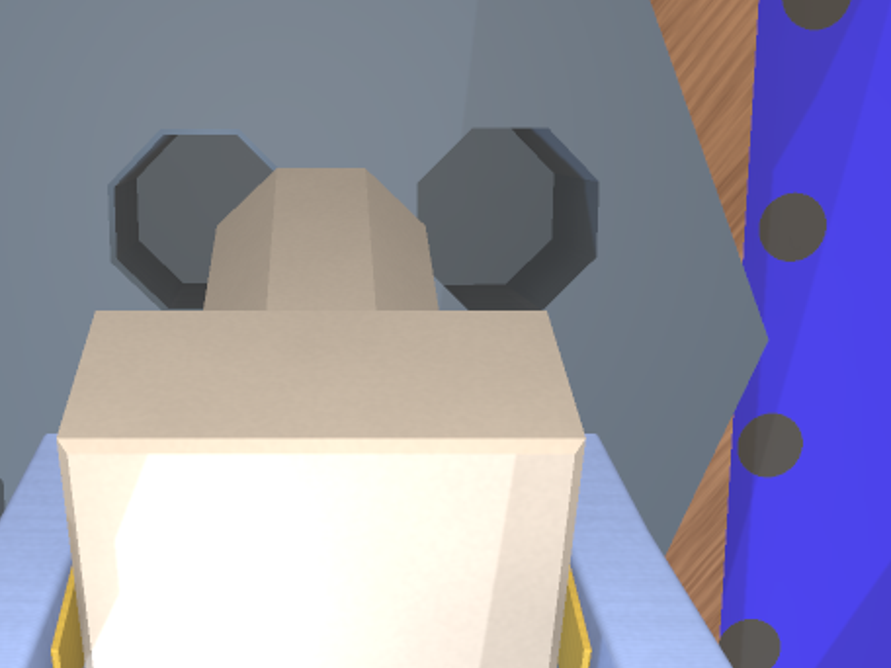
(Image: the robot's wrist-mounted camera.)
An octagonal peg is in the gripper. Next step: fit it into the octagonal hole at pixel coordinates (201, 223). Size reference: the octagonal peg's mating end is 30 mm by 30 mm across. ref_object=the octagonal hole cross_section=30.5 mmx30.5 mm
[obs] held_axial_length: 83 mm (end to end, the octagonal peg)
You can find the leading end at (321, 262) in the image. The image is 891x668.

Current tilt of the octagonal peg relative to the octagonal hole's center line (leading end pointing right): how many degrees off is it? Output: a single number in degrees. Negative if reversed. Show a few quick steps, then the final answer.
Leading end at (321, 262)
50 mm back along its center line: (321, 452)
If it were straight, that would be at (335, 308)
The difference has a component of 13.4 px left
At about 8.86 px/mm, that's 13.4 / 8.86 = 1.5 mm
Its rear end leans asin(1.5 / 50) = 2° that way, so its leading end points right
=> 2

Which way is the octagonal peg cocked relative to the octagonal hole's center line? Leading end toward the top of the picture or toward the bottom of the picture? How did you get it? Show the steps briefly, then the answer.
Leading end at (321, 262)
50 mm back along its center line: (321, 452)
If it were straight, that would be at (335, 308)
The difference has a component of 148.5 px toward the bottom of the picture
At about 8.71 px/mm, that's 148.5 / 8.71 = 17.0 mm
Its rear end leans asin(17.0 / 50) = 20° that way, so its leading end points toward the top of the picture
=> Up

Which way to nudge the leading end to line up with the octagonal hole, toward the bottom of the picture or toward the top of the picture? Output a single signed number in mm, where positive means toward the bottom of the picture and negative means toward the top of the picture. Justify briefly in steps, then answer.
Leading end at (321, 262), octagonal hole at (201, 223)
Gap along the axis ≈ 41.4 mm
Pushed straight in, it lands at (313, 238)
Its miss has a component of 16.1 px toward the bottom of the picture
Scale that way ≈ 5.68 px/mm
Offset = 16.1 / 5.68 = 2.8 mm
=> -2.8

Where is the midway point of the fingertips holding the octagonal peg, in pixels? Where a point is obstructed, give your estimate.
(321, 471)

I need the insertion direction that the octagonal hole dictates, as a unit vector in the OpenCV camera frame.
[-0.03, -0.21, 0.98]

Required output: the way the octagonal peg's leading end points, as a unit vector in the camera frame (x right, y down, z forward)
[0.00, -0.53, 0.85]

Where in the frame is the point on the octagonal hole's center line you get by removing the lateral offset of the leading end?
(185, 243)
